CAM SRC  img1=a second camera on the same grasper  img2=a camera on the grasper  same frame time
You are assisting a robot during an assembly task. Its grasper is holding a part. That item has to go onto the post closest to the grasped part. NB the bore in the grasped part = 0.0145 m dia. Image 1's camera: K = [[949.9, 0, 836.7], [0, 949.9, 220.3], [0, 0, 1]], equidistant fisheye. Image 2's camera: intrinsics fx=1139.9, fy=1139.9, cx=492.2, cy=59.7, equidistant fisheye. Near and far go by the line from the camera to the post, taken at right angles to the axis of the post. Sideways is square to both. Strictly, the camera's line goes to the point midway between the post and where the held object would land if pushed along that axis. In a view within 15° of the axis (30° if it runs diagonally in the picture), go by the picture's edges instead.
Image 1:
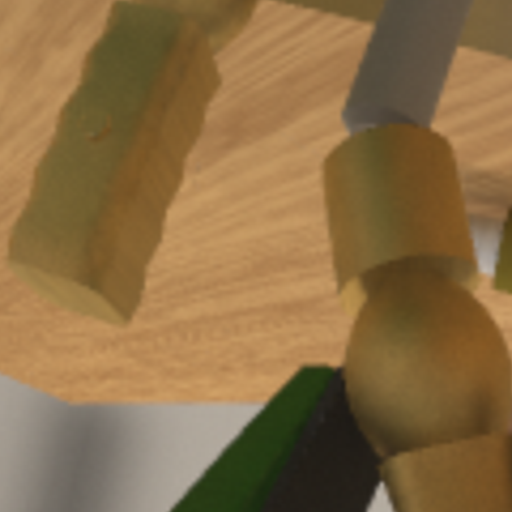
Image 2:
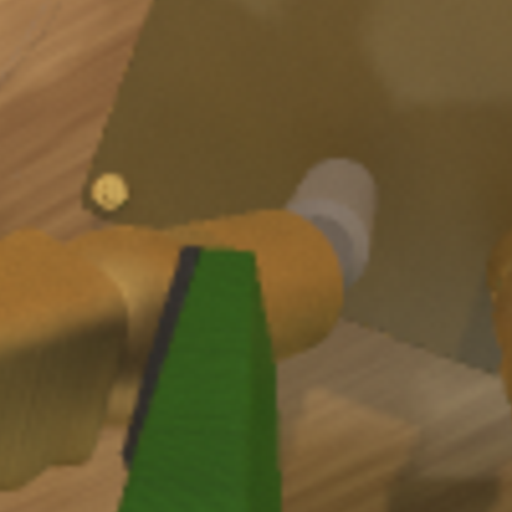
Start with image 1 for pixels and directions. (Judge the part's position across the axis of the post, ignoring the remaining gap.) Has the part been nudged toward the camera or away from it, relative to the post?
Toward it
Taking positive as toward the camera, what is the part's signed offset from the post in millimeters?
+5 mm
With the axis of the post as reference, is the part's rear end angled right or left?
Right
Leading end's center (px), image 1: (387, 164)
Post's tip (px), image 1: (379, 140)
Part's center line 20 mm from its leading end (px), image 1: (411, 294)
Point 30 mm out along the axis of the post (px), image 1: (321, 337)
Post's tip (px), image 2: (318, 250)
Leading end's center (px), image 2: (280, 281)
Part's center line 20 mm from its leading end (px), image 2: (188, 308)
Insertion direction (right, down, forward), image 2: [-0.08, -0.03, 1.00]
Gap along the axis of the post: 5 mm
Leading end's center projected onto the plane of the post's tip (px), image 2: (284, 273)
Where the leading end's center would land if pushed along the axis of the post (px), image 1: (398, 130)
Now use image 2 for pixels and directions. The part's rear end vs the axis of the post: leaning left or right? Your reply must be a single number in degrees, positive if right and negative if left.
-25.8
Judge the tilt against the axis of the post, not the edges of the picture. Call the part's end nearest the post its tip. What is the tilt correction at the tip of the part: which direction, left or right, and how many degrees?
Left, 25.8°
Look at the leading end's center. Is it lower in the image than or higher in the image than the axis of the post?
Lower
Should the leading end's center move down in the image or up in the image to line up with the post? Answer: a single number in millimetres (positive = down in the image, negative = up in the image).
-3
